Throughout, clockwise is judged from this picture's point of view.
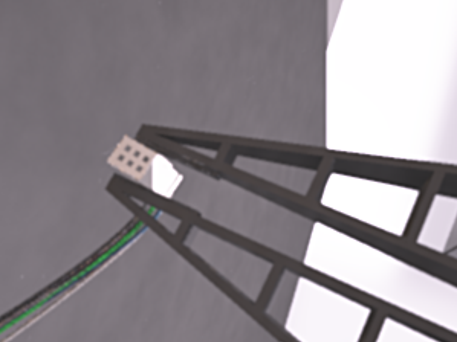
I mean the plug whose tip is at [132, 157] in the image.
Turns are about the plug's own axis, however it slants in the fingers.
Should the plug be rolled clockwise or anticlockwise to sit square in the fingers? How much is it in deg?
Anticlockwise, 6°
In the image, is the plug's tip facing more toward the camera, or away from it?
Toward
